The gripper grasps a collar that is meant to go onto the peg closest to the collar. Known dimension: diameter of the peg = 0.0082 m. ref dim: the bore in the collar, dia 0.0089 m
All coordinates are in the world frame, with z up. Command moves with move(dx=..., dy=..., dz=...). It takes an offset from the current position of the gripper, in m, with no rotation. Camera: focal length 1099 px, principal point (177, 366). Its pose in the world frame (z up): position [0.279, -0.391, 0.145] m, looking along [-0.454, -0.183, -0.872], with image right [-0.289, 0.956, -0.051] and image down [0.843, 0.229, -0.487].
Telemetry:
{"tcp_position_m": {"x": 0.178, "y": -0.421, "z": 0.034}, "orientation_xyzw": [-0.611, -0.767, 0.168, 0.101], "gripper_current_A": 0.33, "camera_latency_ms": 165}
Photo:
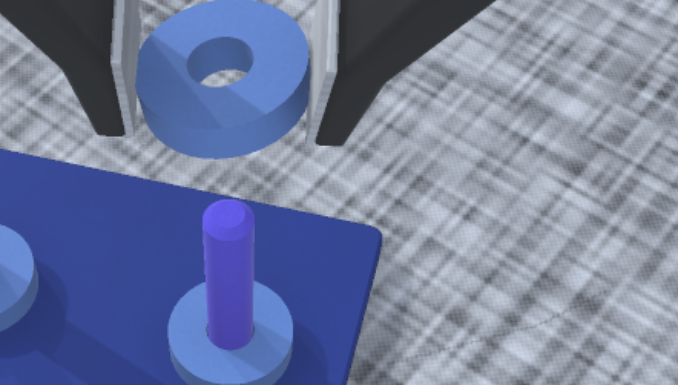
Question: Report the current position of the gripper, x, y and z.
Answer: {"x": 0.178, "y": -0.421, "z": 0.034}

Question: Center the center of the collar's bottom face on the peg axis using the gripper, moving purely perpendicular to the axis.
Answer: move(dx=0.000, dy=0.000, dz=0.000)
